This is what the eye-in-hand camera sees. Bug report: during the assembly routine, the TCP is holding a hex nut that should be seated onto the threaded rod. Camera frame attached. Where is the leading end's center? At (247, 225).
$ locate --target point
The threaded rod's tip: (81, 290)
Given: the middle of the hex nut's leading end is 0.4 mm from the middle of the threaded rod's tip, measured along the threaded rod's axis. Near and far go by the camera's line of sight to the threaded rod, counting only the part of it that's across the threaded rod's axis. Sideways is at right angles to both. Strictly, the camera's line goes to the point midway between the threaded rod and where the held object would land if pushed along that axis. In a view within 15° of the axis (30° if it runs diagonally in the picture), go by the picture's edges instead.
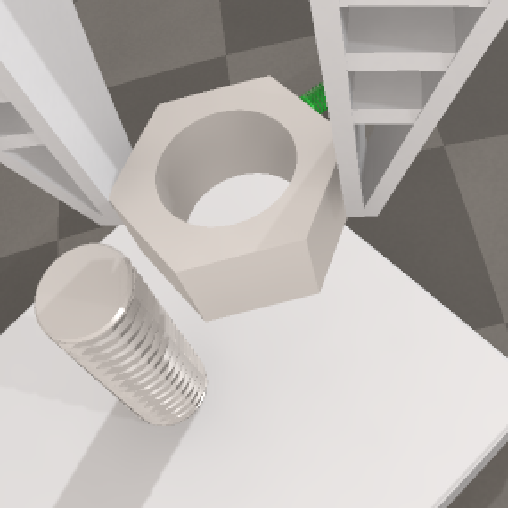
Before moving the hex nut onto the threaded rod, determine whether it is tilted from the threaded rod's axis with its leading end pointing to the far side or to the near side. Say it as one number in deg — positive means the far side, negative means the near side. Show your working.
Leading end at (247, 225)
10 mm back along its center line: (225, 166)
If it were straight, that would be at (224, 164)
The difference has a component of 1.8 px to the near side
At about 8.56 px/mm, that's 1.8 / 8.56 = 0.2 mm
Its upper end leans asin(0.2 / 10) = 1° that way, so its leading end points to the far side
=> 1
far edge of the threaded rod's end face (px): (62, 252)
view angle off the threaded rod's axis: 38 deg
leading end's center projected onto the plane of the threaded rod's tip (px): (247, 227)
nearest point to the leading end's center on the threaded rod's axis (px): (79, 288)
